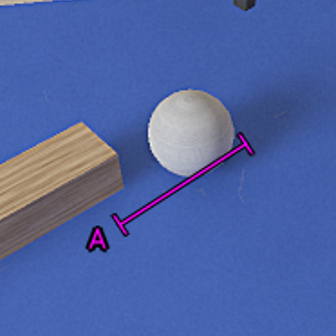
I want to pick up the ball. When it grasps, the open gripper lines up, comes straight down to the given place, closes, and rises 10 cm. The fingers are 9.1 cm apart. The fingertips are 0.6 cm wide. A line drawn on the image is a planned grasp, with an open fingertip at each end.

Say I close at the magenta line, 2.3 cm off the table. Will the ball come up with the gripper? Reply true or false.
false
